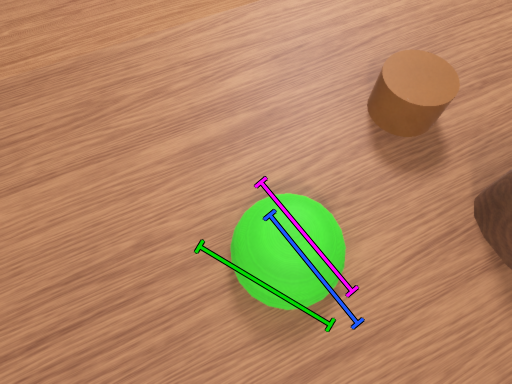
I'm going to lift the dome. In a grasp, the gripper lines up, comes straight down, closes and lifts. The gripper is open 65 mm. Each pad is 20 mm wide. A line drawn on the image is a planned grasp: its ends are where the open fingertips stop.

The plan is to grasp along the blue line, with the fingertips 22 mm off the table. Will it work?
No.
